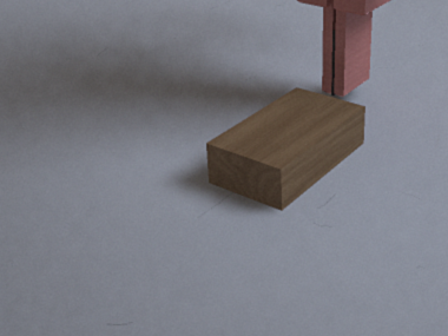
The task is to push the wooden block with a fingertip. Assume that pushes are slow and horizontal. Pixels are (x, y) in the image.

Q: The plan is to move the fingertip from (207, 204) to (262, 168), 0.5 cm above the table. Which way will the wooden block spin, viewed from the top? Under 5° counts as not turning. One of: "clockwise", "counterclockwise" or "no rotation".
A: no rotation
